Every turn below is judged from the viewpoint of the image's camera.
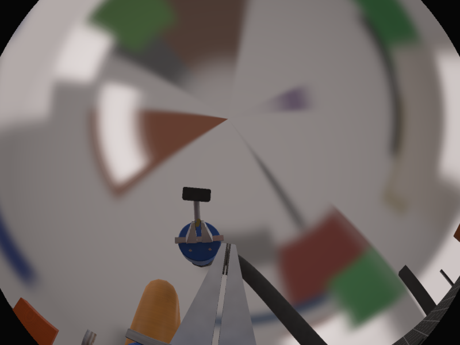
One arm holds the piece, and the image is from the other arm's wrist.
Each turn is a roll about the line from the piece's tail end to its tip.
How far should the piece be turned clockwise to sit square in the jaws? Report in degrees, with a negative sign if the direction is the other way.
-17.8
